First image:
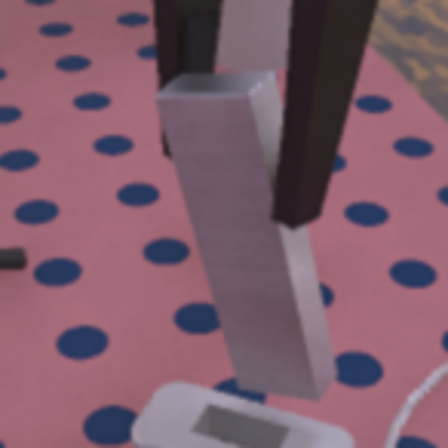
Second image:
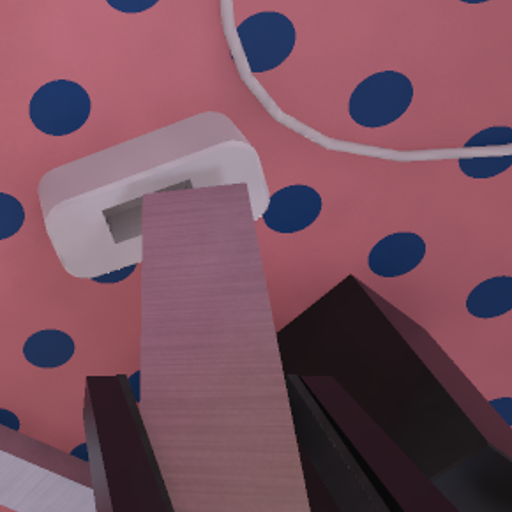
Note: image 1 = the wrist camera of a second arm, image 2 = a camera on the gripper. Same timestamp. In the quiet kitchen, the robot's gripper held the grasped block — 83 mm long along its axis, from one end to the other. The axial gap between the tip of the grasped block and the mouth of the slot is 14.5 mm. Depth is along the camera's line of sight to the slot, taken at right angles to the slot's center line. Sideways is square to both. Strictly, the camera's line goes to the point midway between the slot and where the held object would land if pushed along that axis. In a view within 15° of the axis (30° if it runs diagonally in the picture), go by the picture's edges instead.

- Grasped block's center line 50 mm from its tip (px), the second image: [211, 367]
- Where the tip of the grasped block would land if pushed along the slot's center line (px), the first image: [285, 420]
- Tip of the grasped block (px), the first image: [287, 382]
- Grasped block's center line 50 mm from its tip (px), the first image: [246, 218]
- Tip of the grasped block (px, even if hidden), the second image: [196, 205]
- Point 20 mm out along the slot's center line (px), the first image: [242, 376]
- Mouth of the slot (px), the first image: [241, 429]
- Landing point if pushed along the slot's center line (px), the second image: [179, 176]
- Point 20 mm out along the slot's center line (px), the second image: [172, 256]
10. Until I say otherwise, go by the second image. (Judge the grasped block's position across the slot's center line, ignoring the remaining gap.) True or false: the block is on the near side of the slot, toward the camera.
True
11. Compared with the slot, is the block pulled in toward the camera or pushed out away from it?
Pulled in
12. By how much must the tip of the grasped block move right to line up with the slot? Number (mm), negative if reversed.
-10.8
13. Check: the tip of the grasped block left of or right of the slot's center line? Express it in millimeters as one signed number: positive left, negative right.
-10.8
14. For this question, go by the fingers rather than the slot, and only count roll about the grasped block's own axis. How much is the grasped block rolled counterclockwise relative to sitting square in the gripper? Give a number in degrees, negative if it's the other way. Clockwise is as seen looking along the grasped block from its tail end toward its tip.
+19
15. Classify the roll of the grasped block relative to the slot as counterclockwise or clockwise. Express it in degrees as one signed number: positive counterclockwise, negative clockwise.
-6
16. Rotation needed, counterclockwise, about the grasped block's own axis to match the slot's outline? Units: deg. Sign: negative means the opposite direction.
+6
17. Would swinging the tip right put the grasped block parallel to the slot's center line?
No
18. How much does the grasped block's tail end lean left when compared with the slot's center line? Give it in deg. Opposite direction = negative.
+15
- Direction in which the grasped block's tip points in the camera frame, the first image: [0.22, 0.76, 0.61]
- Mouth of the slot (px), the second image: [151, 212]
